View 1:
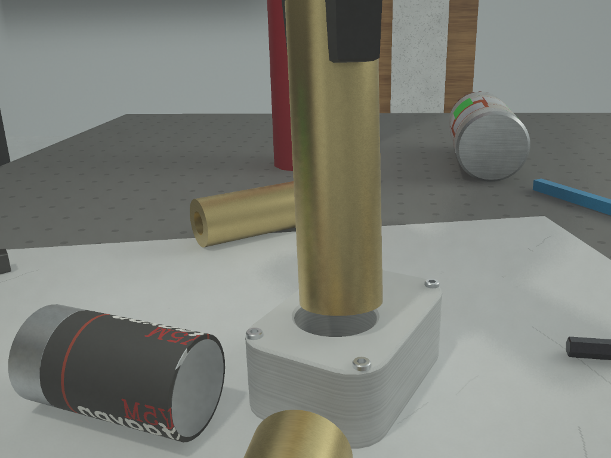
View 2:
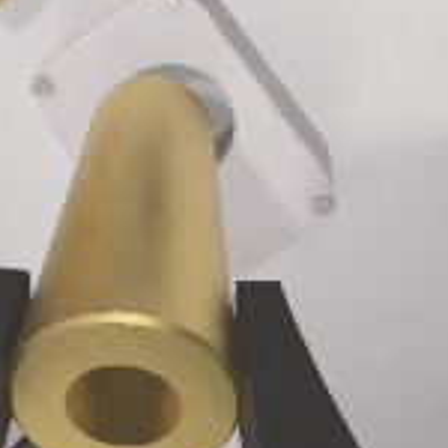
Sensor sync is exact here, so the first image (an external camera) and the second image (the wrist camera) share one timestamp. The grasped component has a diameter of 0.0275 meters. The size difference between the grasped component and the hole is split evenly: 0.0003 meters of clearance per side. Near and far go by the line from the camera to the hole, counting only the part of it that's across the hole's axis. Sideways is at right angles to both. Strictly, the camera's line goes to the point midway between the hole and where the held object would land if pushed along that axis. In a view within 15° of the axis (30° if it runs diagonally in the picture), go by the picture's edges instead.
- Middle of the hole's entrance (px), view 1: (335, 314)
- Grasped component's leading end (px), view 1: (340, 301)
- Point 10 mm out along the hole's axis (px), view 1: (335, 288)
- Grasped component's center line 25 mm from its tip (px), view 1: (338, 227)
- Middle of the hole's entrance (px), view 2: (174, 123)
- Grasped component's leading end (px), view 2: (151, 132)
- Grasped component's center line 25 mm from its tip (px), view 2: (147, 176)
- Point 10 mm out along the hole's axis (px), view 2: (167, 136)
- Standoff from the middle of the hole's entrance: 7 mm
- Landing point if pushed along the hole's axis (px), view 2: (156, 123)
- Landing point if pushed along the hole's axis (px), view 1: (341, 319)

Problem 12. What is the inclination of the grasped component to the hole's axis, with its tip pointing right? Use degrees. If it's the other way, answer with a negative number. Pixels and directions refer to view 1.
1.5

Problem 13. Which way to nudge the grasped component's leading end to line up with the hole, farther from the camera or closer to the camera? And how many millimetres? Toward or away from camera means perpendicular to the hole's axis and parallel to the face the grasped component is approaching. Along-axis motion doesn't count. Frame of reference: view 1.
4 mm farther

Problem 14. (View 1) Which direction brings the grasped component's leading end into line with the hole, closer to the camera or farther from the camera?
Farther

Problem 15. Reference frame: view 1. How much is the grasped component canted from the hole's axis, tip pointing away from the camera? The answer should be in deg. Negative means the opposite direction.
-7.6

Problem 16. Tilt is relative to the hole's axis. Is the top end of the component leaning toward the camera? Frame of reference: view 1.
No

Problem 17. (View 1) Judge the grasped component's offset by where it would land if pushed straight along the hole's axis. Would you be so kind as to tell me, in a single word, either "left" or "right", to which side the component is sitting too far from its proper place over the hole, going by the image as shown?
right

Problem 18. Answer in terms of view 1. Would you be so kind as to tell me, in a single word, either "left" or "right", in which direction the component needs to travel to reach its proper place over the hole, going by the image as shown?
left
